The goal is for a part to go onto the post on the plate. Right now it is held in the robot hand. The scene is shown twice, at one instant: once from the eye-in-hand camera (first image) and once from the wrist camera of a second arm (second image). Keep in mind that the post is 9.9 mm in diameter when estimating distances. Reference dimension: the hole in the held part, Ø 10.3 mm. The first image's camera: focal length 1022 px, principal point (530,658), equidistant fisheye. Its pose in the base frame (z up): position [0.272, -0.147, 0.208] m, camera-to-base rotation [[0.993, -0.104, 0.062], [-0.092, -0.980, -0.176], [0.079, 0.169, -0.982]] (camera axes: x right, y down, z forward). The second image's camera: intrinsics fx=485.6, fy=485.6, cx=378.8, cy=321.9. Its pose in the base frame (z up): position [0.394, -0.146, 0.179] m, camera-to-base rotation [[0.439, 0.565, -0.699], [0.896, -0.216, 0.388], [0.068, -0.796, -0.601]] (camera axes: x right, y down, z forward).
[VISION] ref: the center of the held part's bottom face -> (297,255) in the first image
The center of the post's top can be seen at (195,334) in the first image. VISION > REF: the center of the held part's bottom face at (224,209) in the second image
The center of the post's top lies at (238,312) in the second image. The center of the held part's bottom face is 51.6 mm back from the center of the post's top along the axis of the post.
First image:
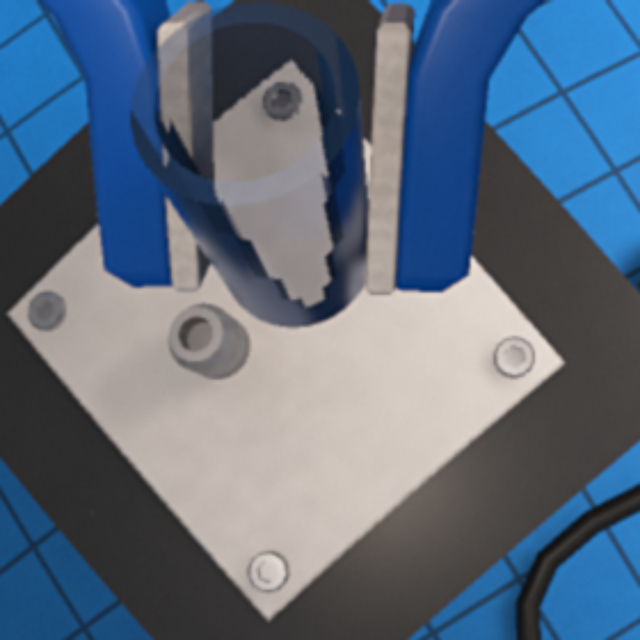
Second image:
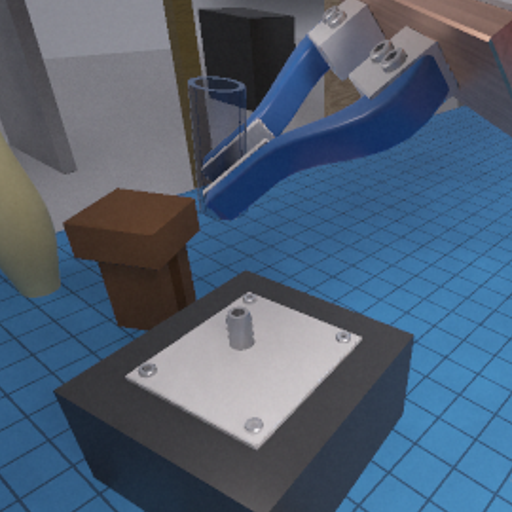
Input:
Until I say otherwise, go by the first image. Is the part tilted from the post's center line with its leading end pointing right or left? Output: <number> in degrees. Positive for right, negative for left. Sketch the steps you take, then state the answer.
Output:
Leading end at (297,255)
30 mm back along its center line: (249,118)
If it were straight, that would be at (225,148)
The difference has a component of 22.4 px right
At about 16.65 px/mm, that's 22.4 / 16.65 = 1.3 mm
Its tail end leans asin(1.3 / 30) = 2° that way, so its leading end points left
So: -2
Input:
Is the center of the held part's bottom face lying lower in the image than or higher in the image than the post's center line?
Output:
lower
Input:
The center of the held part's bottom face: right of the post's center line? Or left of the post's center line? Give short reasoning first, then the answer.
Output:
Leading end at (297,255), post at (195,334)
Gap along the axis ≈ 51.6 mm
Pushed straight on, it lands at (352,338)
Its miss has a component of 157.2 px right
Scale that way ≈ 7.15 px/mm
Offset = 157.2 / 7.15 = 22.0 mm
So: right
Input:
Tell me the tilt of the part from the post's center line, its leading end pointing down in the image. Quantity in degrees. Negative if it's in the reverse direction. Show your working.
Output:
Leading end at (297,255)
30 mm back along its center line: (249,118)
If it were straight, that would be at (225,148)
The difference has a component of 28.7 px up in the image
At about 15.5 px/mm, that's 28.7 / 15.5 = 1.9 mm
Its tail end leans asin(1.9 / 30) = 4° that way, so its leading end points down in the image
So: 4
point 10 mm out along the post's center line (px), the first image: (177,323)
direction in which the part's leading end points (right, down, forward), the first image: [-0.12, -0.11, 0.99]
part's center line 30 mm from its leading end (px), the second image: (217,96)
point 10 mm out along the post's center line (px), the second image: (235,290)
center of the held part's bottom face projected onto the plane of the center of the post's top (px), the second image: (242,349)
